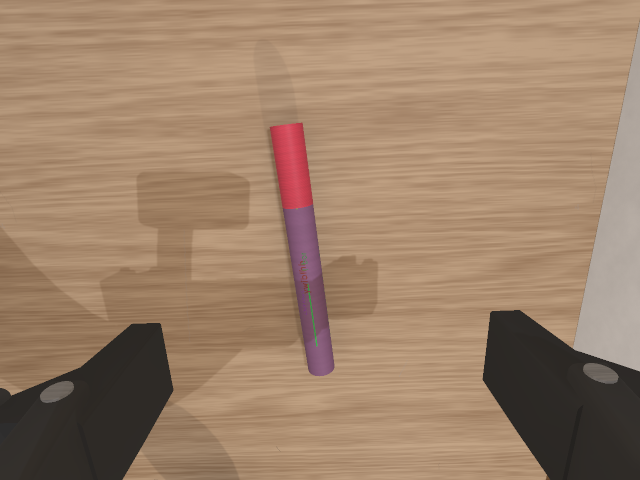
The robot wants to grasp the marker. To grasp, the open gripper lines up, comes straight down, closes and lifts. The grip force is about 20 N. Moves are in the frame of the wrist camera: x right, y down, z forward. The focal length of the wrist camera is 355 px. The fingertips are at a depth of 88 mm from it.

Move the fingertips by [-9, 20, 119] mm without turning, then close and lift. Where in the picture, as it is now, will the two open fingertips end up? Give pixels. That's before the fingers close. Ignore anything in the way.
[239, 324] and [374, 319]

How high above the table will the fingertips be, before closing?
6 mm

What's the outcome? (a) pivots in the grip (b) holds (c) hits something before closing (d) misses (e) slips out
b

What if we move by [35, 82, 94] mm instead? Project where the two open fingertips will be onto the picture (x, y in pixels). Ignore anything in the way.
[313, 457] and [467, 452]

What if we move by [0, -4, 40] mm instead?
[214, 309] and [434, 301]

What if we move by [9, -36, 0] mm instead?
[204, 214] and [523, 202]

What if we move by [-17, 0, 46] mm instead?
[175, 317] and [384, 310]

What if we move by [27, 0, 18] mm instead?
[282, 338] and [549, 329]

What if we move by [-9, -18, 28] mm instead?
[176, 273] and [418, 265]

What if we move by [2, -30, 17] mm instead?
[199, 238] and [466, 228]
